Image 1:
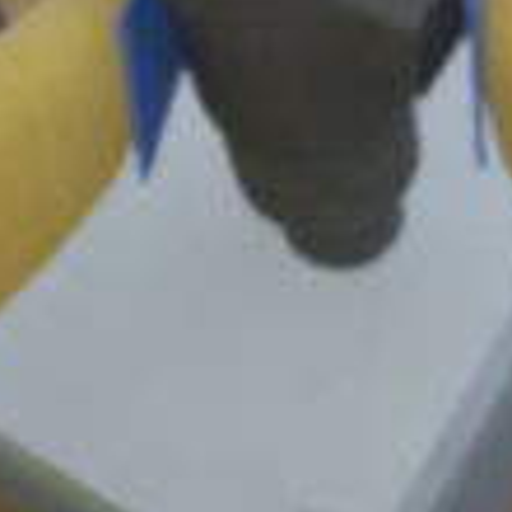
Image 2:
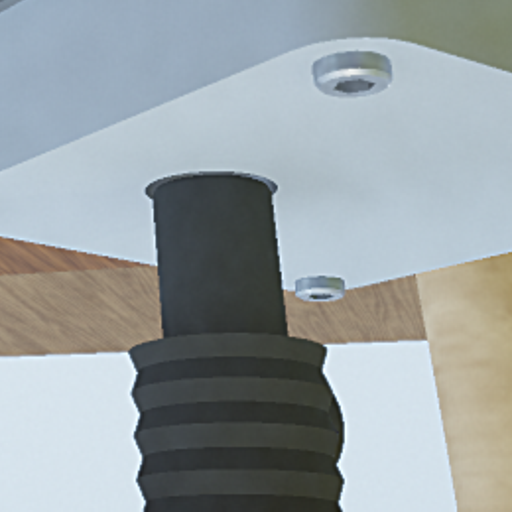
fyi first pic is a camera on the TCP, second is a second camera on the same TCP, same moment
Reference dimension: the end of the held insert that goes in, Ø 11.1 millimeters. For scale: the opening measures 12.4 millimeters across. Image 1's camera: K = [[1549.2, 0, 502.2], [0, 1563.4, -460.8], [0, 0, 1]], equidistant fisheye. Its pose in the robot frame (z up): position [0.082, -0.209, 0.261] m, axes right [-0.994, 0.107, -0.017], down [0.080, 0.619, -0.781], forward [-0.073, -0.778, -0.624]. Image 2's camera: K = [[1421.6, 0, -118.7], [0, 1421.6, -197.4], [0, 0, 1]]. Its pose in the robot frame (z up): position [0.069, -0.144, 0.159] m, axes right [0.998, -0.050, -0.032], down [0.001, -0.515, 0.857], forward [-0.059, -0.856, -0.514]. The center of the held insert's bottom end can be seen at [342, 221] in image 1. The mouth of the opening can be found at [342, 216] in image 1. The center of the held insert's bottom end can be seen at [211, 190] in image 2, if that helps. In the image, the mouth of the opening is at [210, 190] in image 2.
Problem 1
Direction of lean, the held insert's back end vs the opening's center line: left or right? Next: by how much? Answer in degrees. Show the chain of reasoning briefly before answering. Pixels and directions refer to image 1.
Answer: Leading end at [342, 221]
30 mm back along its center line: [304, 61]
If it were straight, that would be at [307, 61]
The difference has a component of 2.7 px left
At about 11.98 px/mm, that's 2.7 / 11.98 = 0.2 mm
Its back end leans asin(0.2 / 30) = 0° that way
=> 0°
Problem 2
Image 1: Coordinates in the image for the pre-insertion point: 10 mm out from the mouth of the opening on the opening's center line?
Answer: [331, 169]
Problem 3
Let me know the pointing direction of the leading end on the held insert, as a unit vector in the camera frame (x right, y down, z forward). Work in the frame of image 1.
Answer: [0.02, 0.78, 0.62]
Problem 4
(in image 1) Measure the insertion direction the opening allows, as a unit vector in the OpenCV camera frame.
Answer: [0.02, 0.78, 0.62]
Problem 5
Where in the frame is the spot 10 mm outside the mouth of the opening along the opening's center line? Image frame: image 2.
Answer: [220, 299]
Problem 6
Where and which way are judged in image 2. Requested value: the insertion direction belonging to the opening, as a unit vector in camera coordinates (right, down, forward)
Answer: [0.03, -0.86, 0.51]
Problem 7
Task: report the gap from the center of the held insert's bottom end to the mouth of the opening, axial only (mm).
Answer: 0.2 mm
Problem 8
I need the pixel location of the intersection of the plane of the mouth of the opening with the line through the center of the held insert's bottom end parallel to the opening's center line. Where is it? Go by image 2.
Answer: [211, 188]
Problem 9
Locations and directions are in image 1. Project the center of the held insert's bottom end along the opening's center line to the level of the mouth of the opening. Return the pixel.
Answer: [343, 222]
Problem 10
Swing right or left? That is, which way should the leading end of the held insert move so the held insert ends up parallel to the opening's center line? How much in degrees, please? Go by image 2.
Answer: 0°
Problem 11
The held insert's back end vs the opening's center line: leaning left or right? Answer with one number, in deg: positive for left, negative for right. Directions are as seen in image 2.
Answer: 0
